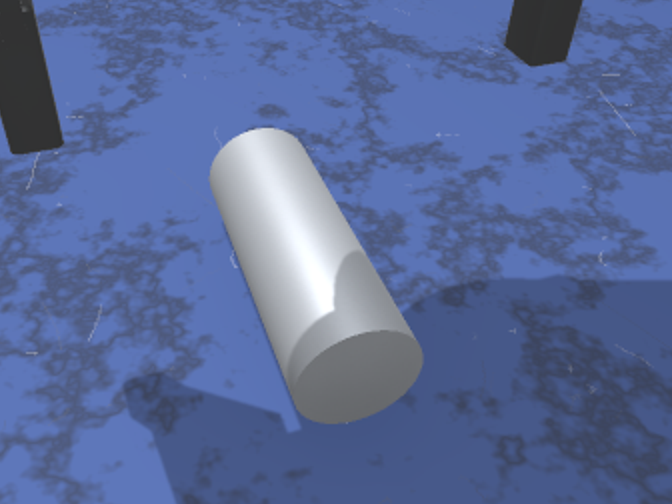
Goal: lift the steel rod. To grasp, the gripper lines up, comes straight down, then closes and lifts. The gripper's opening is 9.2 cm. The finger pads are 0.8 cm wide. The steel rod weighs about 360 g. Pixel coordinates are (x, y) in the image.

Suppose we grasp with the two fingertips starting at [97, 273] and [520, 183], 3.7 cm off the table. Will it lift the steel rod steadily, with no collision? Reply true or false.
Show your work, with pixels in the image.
Way in: clear.
Between the pads: nothing. They close 0.8 cm short of it.
Answer: false
